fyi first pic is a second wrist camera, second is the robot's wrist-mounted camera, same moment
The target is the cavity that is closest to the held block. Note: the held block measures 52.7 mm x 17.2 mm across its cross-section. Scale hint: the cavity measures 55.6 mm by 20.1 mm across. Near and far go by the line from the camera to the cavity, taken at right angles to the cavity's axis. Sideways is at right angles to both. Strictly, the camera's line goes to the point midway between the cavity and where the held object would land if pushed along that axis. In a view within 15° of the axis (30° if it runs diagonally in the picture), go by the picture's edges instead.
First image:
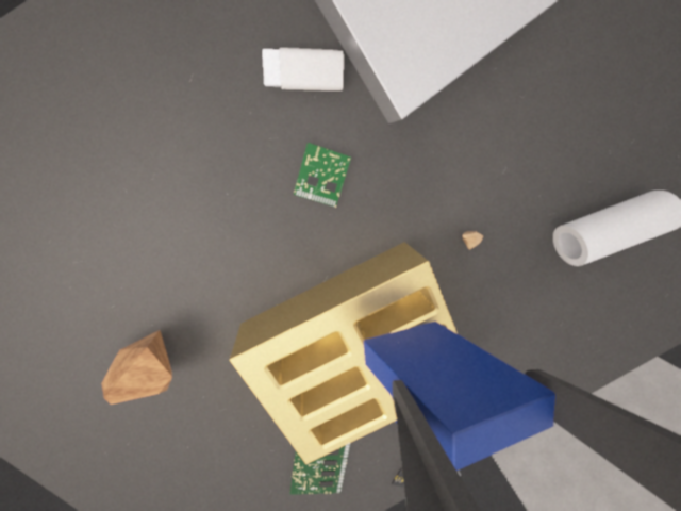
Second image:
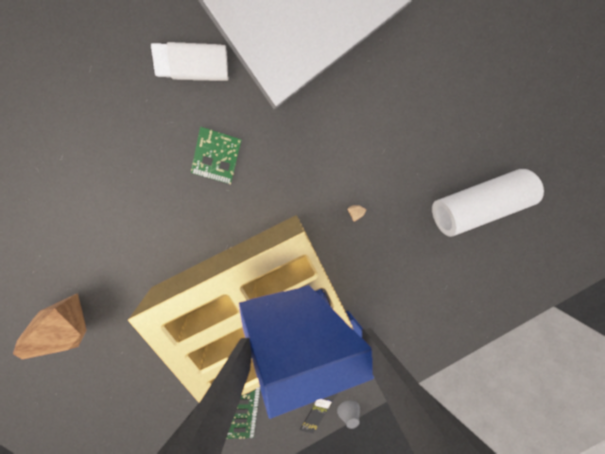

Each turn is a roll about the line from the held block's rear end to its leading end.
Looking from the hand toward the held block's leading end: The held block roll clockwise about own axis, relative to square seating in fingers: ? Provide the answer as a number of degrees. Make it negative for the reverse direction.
-1

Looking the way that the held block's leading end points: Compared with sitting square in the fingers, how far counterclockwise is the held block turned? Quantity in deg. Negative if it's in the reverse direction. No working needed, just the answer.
1
